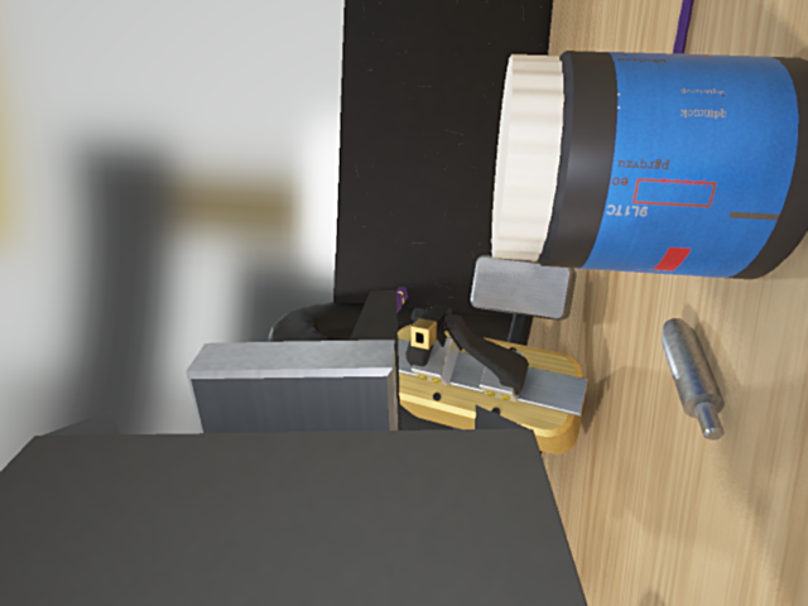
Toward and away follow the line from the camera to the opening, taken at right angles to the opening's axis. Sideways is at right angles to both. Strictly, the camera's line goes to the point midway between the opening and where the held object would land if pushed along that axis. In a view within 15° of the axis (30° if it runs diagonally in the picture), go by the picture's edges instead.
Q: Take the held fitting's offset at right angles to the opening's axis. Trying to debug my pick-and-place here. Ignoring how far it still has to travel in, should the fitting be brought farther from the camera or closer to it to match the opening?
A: Farther

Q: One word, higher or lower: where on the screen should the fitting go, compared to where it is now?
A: lower
